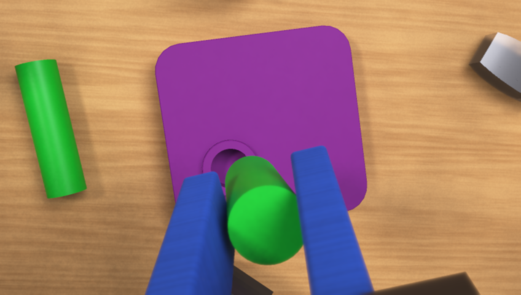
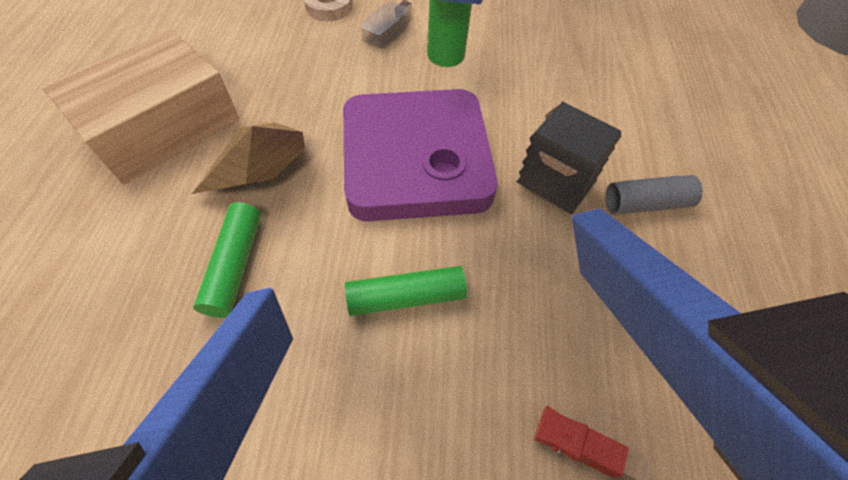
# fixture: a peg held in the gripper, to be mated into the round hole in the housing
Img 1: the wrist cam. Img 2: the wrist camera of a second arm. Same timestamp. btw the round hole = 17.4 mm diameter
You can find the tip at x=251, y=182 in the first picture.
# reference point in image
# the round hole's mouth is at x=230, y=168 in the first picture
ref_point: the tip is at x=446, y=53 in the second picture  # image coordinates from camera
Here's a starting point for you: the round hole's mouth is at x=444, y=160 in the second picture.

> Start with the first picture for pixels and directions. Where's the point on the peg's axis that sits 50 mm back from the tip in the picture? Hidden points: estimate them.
x=265, y=217
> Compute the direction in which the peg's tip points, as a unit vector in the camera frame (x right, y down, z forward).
[-0.08, -0.09, 0.99]
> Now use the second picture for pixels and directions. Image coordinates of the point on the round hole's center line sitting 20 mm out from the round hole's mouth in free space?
x=446, y=135
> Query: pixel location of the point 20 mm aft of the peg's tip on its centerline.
x=449, y=11
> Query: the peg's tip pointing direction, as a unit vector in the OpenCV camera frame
[-0.03, 0.47, 0.88]
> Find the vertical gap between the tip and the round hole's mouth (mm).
67 mm
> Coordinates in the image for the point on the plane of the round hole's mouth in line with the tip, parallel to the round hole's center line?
x=438, y=157
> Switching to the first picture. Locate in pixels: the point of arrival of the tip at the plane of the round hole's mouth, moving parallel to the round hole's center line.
x=235, y=161
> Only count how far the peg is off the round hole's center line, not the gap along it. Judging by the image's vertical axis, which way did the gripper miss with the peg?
Up
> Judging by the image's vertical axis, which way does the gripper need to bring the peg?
Down
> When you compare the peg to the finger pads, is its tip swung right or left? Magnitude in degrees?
left, 8 degrees
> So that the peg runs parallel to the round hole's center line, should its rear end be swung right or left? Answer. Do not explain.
right
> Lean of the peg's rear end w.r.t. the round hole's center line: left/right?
left
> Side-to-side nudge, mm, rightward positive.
-2 mm
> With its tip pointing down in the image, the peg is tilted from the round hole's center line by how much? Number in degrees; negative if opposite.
-1
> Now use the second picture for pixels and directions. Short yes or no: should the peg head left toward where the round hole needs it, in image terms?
No
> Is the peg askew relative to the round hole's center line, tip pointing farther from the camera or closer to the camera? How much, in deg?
farther, 3 degrees
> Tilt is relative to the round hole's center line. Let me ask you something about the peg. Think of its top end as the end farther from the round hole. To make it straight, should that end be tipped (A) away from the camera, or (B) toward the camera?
A
